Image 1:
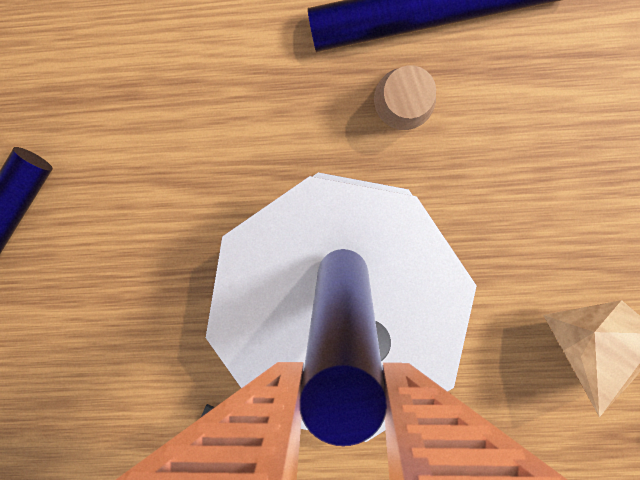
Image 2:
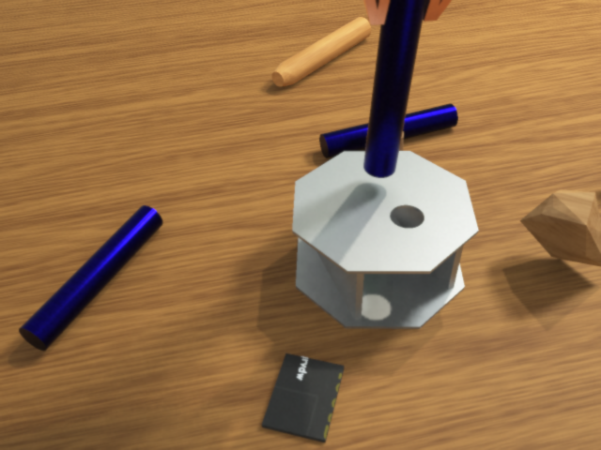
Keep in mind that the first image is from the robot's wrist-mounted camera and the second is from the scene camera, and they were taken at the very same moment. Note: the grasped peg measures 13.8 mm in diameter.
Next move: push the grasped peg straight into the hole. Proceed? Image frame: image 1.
Not yet. Tilt the grasped peg's rear end 5° toward the top of the picture, pivoting on its tip. Shift the grasped peg 7 mm to the right and 22 mm toward the bottom of the picture. Then slide it straight in.
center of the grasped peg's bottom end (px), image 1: (343, 273)
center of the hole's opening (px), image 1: (366, 342)
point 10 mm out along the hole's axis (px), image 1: (366, 352)
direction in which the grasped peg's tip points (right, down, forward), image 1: [0.03, -0.21, 0.98]
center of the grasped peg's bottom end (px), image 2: (379, 166)
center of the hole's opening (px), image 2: (407, 216)
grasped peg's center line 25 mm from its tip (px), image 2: (386, 120)
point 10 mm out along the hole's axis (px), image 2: (409, 198)
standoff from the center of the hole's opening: 10 mm
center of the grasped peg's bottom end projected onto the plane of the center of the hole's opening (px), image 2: (378, 184)
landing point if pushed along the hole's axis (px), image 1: (344, 267)
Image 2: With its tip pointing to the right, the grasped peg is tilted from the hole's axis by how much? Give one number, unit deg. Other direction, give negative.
-3
